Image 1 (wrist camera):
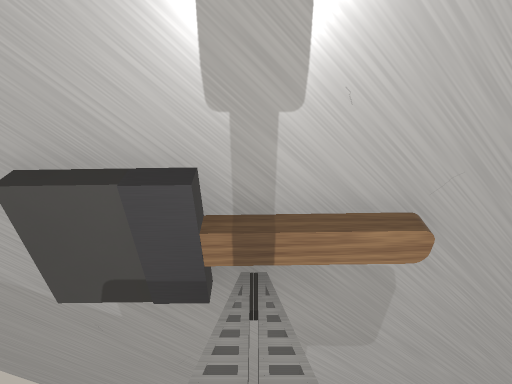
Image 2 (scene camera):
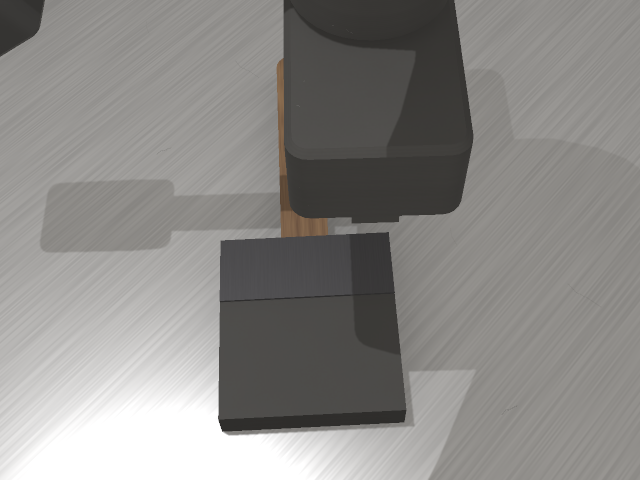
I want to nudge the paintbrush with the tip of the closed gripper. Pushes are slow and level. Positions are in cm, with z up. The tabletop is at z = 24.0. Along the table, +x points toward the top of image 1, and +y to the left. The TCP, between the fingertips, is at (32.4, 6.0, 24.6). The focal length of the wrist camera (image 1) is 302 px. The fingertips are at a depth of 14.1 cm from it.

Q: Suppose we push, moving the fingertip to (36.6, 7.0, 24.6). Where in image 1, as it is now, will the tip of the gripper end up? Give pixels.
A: (227, 204)

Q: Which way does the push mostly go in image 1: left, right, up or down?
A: up

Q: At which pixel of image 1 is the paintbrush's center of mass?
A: (183, 241)

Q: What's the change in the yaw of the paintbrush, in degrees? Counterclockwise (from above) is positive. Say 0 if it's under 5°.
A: 24
